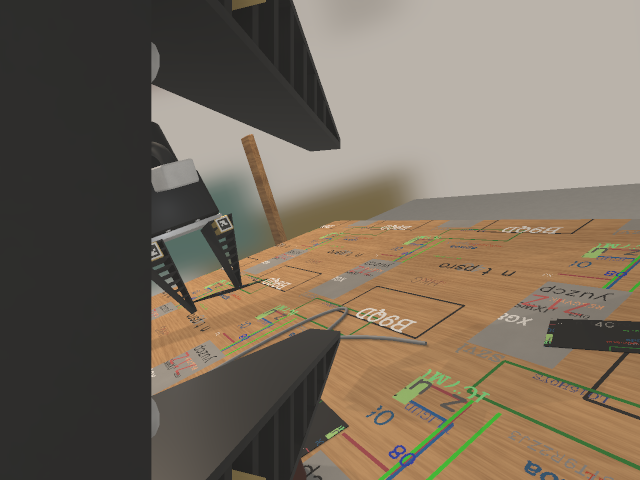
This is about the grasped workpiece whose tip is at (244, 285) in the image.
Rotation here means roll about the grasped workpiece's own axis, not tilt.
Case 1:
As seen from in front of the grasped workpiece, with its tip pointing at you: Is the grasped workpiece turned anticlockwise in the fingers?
No

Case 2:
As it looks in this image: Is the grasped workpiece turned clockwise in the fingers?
Yes

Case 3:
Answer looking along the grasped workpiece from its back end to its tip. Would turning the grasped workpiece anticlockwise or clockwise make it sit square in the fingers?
Clockwise

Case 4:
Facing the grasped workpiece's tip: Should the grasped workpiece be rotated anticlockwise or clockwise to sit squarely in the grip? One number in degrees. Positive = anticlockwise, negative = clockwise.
11

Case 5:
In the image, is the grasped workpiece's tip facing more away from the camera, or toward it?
Toward
